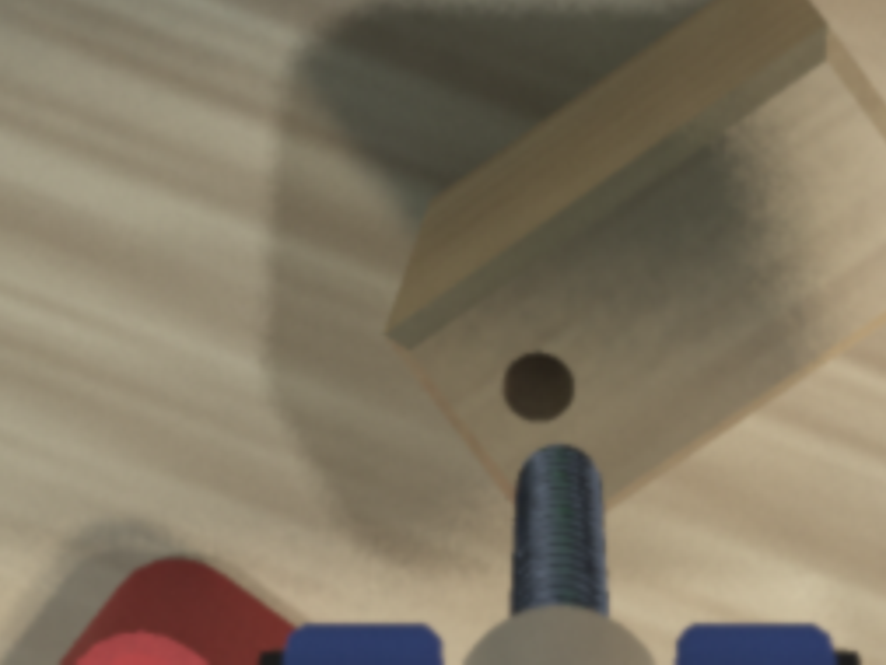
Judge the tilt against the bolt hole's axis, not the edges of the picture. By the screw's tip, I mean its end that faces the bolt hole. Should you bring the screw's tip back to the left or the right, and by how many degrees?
The right, 2°
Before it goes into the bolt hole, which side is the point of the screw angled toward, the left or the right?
It's angled toward the left.
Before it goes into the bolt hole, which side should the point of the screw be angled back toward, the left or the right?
It should be angled back toward the right.
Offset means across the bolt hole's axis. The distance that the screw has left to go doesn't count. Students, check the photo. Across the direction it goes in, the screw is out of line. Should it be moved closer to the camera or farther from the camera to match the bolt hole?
Farther
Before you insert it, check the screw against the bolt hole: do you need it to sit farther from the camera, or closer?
Farther
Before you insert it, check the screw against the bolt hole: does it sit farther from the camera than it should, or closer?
Closer
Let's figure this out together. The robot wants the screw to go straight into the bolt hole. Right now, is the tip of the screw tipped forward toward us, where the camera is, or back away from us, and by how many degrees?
Back away from us, 3 degrees.
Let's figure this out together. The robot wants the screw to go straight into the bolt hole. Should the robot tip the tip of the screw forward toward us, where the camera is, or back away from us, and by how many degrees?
Forward toward us, 3 degrees.
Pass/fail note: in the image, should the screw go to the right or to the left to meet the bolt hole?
To the left
